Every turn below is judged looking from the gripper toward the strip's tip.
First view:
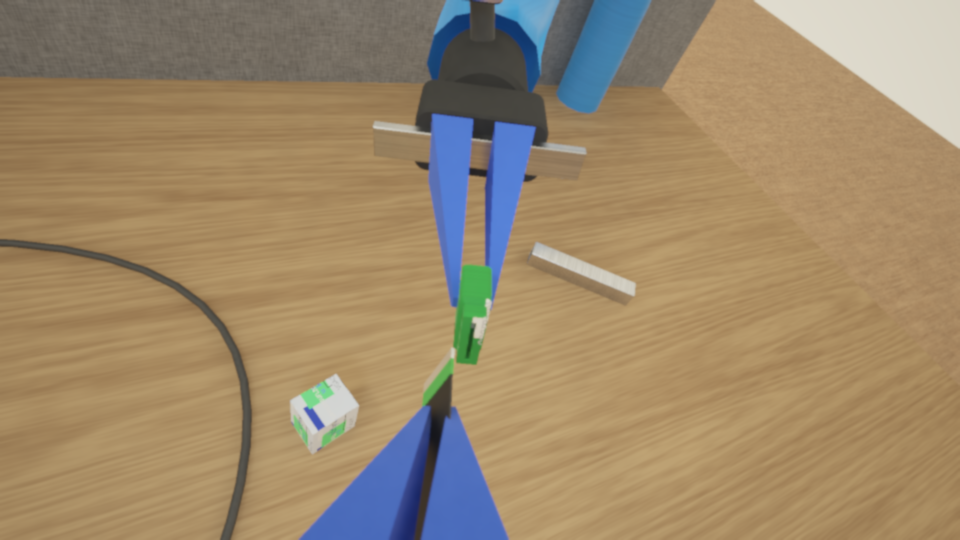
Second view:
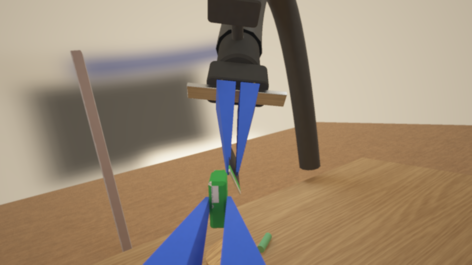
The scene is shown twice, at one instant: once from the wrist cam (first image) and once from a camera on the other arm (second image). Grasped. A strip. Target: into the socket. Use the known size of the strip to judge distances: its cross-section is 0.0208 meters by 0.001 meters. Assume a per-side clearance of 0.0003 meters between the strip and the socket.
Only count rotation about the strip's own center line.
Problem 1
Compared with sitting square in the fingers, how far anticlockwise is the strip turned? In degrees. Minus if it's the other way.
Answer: -28
